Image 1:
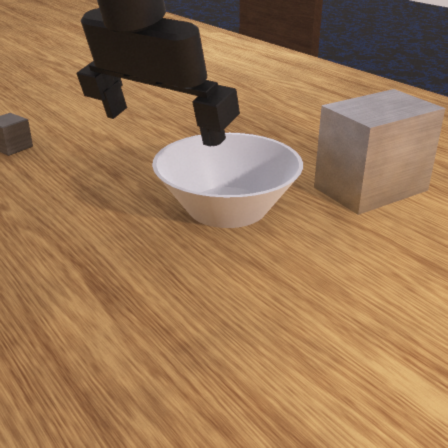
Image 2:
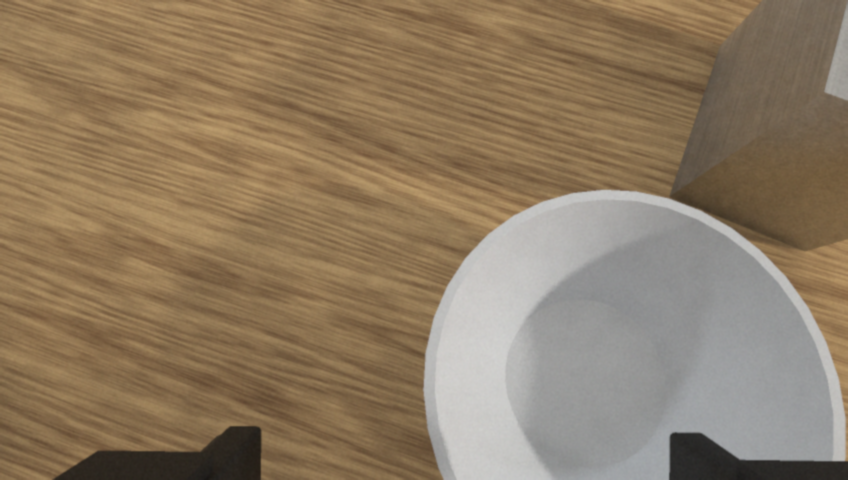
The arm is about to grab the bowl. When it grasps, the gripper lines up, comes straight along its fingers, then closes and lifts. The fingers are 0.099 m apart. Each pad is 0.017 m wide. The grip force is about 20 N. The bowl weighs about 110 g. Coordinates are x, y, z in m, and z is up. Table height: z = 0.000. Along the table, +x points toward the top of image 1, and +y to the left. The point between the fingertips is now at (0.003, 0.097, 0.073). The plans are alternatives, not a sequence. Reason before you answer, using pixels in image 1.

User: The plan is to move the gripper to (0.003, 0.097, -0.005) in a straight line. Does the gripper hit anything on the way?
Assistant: Path of the gripper's tip: (163, 125) to (167, 204)
Height above the table: 0.073 m to -0.005 m
After 0.067 m, a finger hits the bowl at (205, 215).
Answer: Yes

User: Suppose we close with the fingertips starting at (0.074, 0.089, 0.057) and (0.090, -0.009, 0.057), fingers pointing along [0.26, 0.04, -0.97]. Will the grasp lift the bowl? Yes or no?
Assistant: Open fingertips: (178, 113) and (276, 108)
Their height above the table: 0.057 m
Way in: clear.
Between the pads: nothing. They close 0.035 m to the side of it.
Answer: No

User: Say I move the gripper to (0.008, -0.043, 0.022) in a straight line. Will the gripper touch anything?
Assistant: Path of the gripper's tip: (163, 125) to (318, 175)
Height above the table: 0.073 m to 0.022 m
After 0.075 m, a finger hits the bowl at (296, 173).
Answer: Yes
